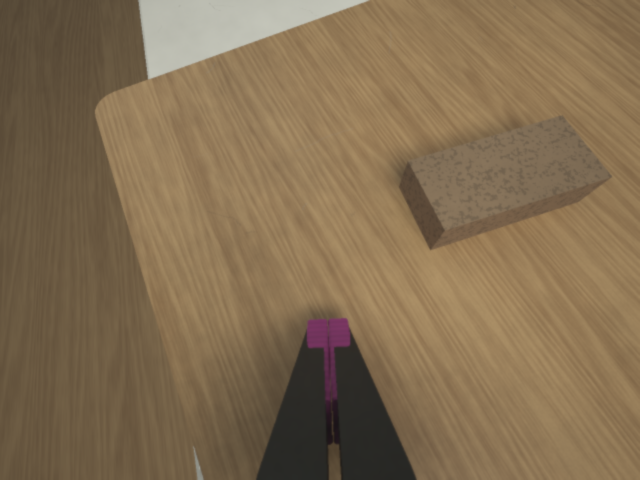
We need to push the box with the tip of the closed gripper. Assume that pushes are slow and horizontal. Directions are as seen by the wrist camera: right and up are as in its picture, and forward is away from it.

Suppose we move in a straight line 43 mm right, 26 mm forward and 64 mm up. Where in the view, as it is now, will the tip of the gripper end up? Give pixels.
[417, 187]

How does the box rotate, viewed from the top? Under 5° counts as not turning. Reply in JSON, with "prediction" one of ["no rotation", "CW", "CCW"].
{"prediction": "CW"}

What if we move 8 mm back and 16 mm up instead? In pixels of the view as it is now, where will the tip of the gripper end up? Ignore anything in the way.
[329, 300]

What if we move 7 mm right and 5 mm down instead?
[345, 350]
